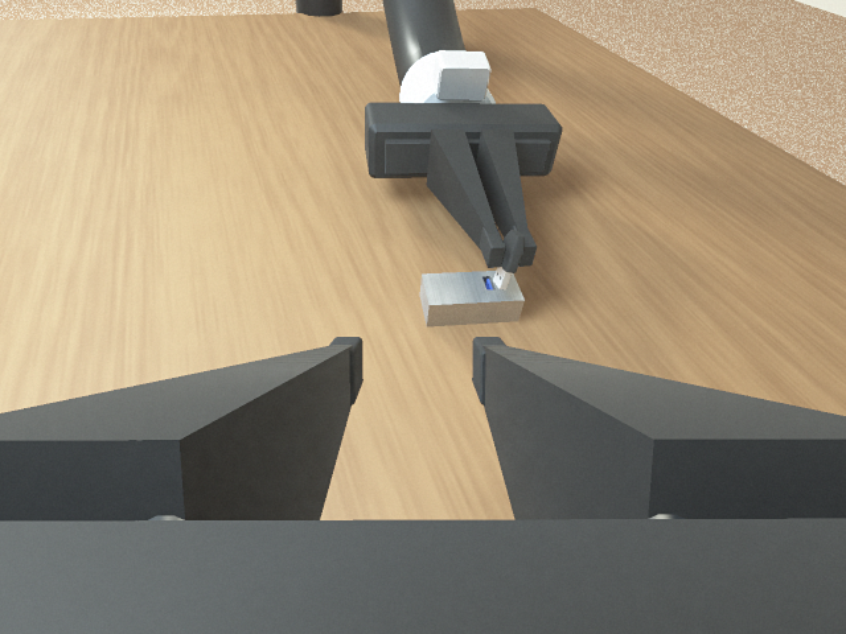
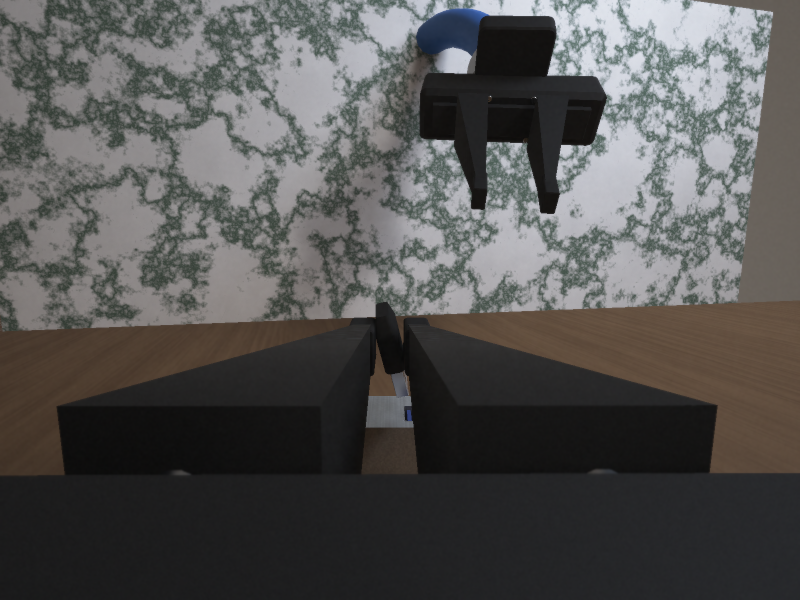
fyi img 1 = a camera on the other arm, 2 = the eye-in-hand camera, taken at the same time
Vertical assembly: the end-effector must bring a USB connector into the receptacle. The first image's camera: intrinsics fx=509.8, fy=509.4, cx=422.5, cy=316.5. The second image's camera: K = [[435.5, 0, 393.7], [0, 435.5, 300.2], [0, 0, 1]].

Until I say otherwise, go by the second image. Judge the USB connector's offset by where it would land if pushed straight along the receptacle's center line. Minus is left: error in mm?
-4 mm
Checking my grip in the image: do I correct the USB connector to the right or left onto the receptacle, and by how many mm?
Right, 4 mm
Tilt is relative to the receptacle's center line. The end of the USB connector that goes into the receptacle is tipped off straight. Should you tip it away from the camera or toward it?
toward
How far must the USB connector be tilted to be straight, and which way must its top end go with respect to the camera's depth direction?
16.5 degrees, top end away from the camera
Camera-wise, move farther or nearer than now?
Nearer
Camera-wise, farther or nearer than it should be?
Farther
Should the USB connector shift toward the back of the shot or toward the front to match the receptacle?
Toward the front
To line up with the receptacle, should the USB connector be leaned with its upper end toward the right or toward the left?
Its upper end should be leaned toward the right.
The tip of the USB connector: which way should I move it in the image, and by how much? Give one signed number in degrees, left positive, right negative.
12.2°
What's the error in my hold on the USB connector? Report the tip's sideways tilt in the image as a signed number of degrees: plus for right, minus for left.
12.2°
